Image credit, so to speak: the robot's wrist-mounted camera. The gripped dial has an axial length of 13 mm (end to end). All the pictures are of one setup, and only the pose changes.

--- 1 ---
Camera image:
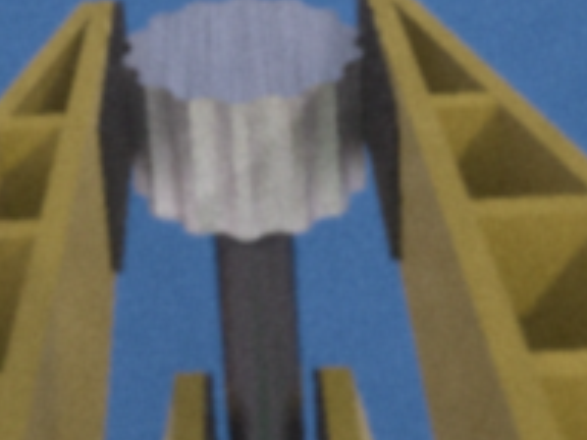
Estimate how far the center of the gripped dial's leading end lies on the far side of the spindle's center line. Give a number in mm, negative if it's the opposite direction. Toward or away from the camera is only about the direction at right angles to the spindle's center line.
0.0
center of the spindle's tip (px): (253, 225)

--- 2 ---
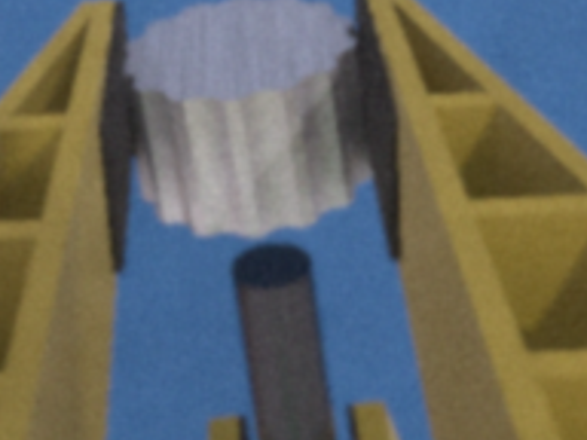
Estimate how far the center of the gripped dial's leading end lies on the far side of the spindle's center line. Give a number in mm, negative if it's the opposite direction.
0.1
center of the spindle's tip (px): (271, 265)

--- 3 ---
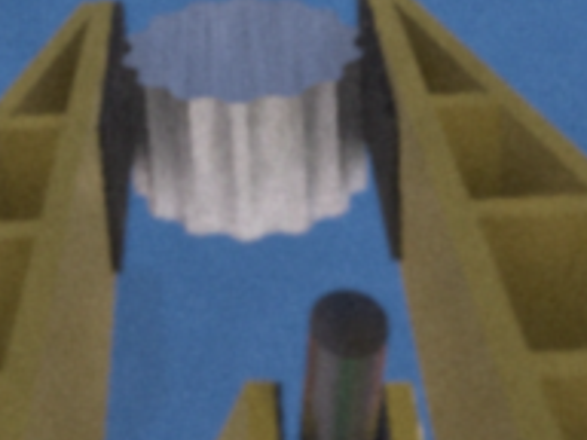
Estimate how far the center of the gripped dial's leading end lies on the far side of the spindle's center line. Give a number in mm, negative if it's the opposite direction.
4.7
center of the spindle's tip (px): (349, 323)

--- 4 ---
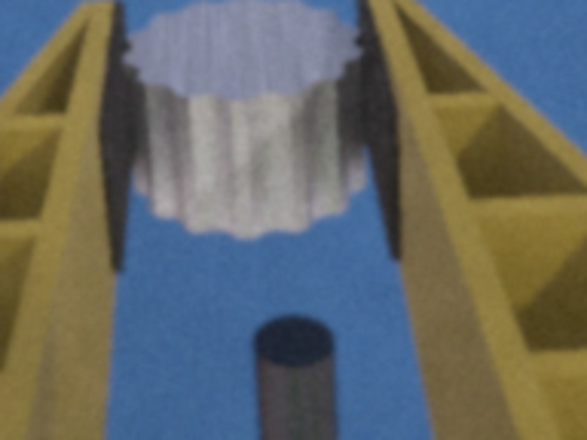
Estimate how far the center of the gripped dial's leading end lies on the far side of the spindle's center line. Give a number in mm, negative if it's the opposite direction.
3.7
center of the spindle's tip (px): (293, 340)

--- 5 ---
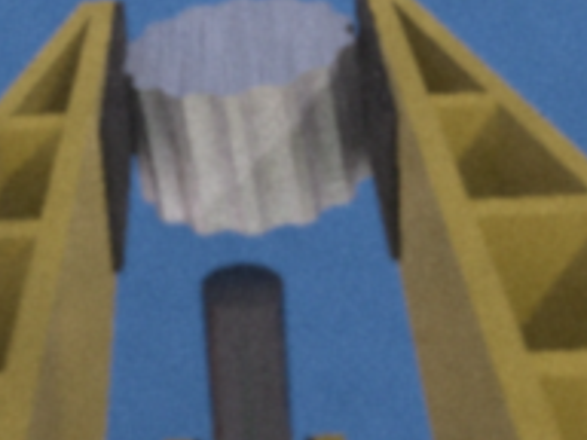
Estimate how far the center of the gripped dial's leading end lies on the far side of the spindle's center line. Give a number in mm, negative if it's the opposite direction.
3.7
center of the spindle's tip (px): (242, 285)

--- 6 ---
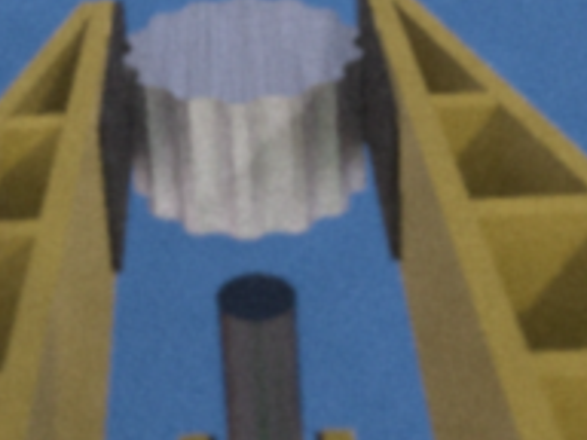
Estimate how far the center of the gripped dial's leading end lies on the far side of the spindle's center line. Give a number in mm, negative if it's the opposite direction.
-0.1
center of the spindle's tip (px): (256, 296)
